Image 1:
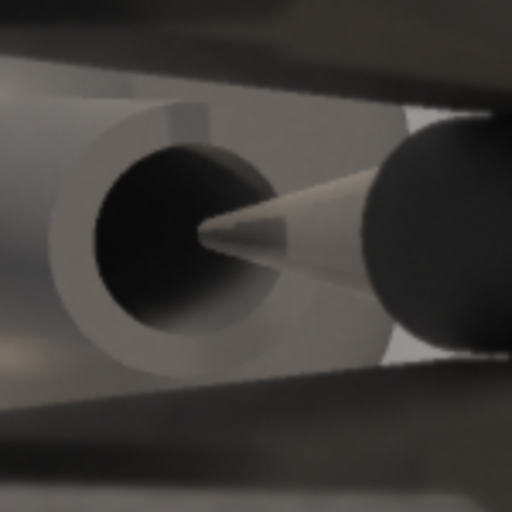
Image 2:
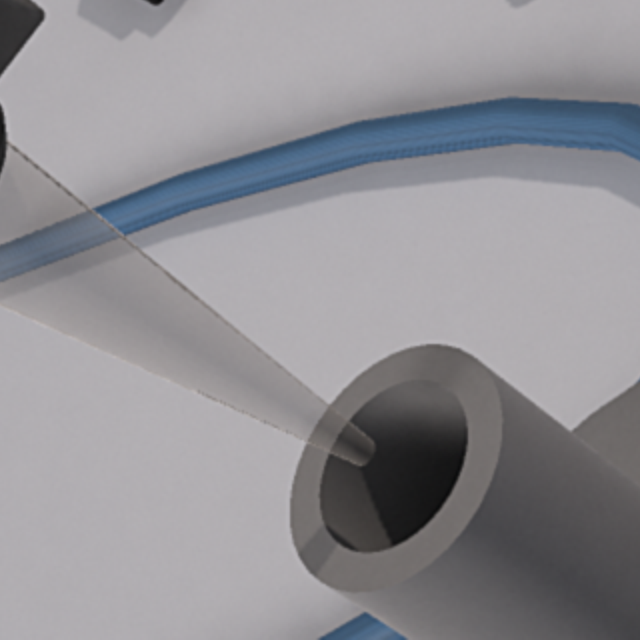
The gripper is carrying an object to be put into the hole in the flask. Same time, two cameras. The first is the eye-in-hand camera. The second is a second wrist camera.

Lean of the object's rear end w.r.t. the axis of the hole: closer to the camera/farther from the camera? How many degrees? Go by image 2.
farther, 2.6 deg
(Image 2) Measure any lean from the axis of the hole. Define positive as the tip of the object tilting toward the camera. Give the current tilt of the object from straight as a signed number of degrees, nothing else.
2.6
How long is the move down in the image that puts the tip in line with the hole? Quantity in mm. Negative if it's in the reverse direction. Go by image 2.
0
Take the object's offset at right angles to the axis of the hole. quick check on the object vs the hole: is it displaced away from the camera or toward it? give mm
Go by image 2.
away from the camera, 1 mm
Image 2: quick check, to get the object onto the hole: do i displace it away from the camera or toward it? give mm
toward the camera, 1 mm
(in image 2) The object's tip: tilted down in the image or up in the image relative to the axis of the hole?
up
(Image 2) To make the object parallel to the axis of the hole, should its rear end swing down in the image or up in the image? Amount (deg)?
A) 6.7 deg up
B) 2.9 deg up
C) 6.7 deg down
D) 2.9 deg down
B
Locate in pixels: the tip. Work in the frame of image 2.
[364, 452]
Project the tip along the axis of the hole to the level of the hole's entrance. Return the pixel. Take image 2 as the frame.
[383, 465]
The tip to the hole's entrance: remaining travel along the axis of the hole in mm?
2 mm
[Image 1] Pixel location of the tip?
[211, 233]
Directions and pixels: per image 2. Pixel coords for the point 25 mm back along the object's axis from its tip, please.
[65, 267]
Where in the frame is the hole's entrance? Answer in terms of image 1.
[193, 240]
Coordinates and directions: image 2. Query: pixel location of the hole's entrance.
[391, 464]
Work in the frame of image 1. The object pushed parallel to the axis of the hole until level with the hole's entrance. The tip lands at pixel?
[201, 232]
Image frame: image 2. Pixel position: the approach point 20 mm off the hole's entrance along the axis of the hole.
[175, 310]
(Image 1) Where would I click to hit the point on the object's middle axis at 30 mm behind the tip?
[432, 234]
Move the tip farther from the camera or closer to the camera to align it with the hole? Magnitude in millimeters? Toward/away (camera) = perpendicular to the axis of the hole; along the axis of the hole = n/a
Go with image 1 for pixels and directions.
0 mm
